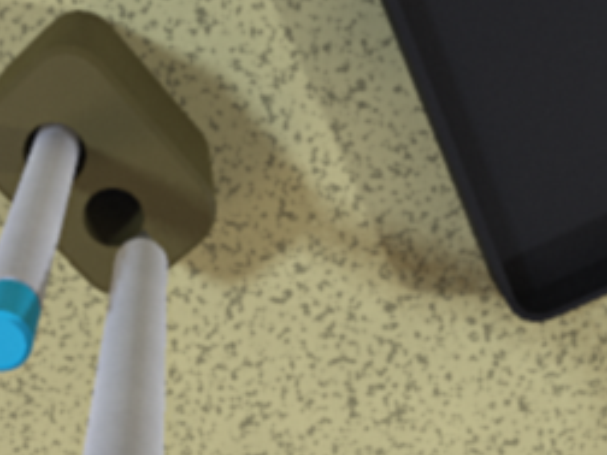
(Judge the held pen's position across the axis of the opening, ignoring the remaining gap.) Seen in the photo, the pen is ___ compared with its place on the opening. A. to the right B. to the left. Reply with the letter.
A
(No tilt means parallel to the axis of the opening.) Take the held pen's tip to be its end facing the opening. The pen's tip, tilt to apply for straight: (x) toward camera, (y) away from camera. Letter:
x
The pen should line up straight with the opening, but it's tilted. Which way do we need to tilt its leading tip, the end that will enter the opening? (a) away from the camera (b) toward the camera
b
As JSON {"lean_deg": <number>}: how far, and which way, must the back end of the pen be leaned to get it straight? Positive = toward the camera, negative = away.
{"lean_deg": -5}
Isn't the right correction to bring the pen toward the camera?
No
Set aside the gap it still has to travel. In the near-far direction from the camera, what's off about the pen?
It's too near the camera.
